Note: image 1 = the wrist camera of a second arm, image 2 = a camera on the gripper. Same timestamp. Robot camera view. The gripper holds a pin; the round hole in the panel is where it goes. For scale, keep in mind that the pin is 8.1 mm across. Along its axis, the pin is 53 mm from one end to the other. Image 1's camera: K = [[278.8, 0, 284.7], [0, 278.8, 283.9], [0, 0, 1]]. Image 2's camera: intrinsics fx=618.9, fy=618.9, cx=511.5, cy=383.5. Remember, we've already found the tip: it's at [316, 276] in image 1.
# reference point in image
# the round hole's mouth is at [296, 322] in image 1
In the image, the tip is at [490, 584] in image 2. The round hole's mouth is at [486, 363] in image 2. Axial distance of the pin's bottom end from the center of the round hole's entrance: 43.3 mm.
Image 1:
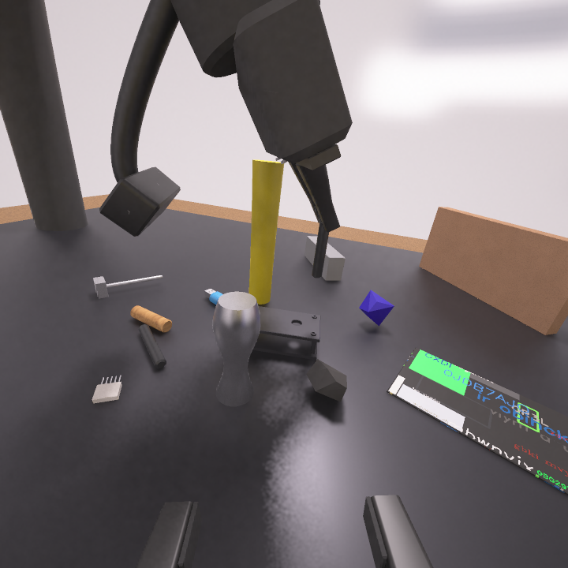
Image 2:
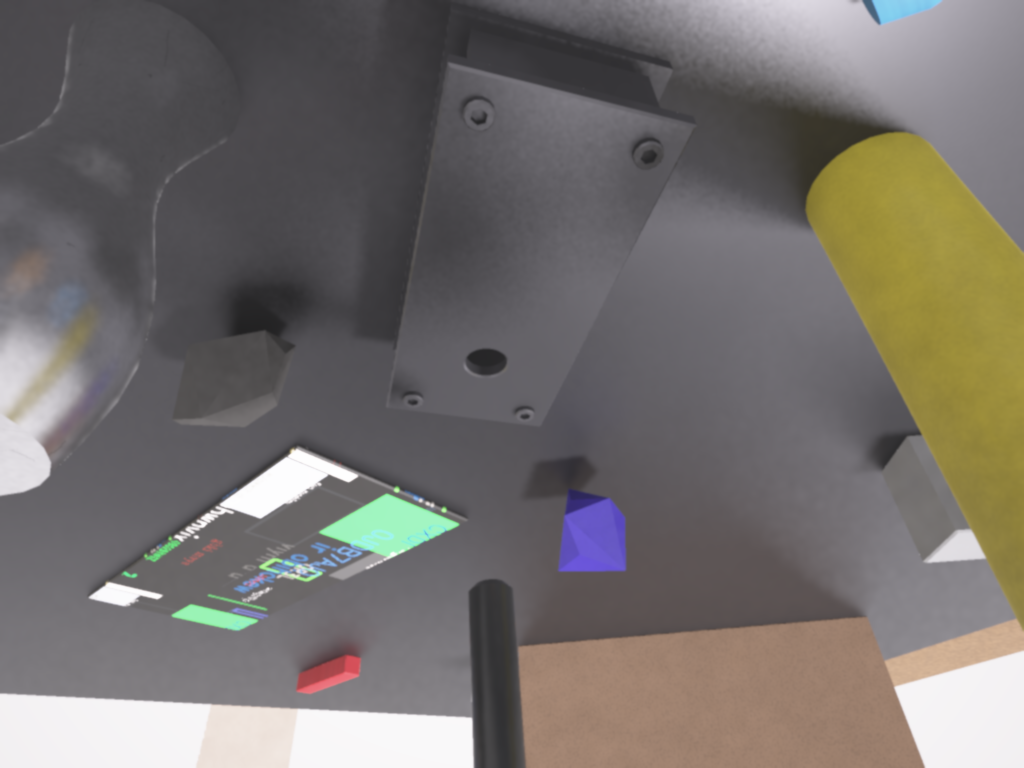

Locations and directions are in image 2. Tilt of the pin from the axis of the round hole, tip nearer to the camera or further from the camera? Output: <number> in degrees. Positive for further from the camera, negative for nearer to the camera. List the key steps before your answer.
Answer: Tip at [490, 584]
20 mm back along its center line: [496, 706]
If it were straight, that would be at [492, 706]
The difference has a component of 0.3 px further from the camera
At about 1.35 px/mm, that's 0.3 / 1.35 = 0.2 mm
Its rear end leans asin(0.2 / 20) = 1° that way, so its tip points nearer to the camera
Final answer: -1
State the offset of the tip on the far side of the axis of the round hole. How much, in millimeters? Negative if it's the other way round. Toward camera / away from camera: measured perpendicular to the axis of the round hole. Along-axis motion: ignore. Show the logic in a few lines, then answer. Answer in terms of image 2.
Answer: Image 2: tip at [490, 584], round hole at [486, 363]
Image 1: tip at [316, 276], round hole at [296, 322]
Let g be the gap along the axis, d the offset away from image 2's camera, and s the offset to the right in image 2
s ≈ 0.3 mm
In image 2 it looks 40.0 mm out along the axis: 0.76 g + 0.65 d = 40.0
In image 1 it looks 10.6 mm across the axis (right is positive): 0.98 d - 0.22 s = 10.6
Solving: g = 43.3 mm, d = 10.9 mm
Final answer: 10.9
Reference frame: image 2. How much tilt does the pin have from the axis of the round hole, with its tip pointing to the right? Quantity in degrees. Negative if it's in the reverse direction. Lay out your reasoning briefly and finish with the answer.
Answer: Tip at [490, 584]
20 mm back along its center line: [496, 706]
If it were straight, that would be at [492, 706]
The difference has a component of 4.6 px to the right
At about 6.21 px/mm, that's 4.6 / 6.21 = 0.7 mm
Its rear end leans asin(0.7 / 20) = 2° that way, so its tip points to the left
Final answer: -2
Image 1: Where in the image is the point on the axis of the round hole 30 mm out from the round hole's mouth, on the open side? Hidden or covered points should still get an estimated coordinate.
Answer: [300, 291]
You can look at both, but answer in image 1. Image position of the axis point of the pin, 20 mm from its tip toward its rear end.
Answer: [320, 252]
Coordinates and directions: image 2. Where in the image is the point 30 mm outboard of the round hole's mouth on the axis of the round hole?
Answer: [487, 489]
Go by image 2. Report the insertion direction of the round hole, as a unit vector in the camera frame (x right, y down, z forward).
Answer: [-0.03, -0.78, 0.62]
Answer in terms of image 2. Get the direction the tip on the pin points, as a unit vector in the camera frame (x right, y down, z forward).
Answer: [-0.07, -0.79, 0.61]
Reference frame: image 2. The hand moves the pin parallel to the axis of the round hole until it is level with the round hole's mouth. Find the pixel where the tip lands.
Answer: [488, 395]
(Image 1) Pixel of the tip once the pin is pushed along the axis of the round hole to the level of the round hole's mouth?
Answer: [309, 322]
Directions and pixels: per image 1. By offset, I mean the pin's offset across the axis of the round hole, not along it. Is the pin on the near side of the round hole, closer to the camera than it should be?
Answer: No
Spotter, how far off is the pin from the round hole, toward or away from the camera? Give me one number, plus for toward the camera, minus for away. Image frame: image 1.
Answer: -3.0 mm
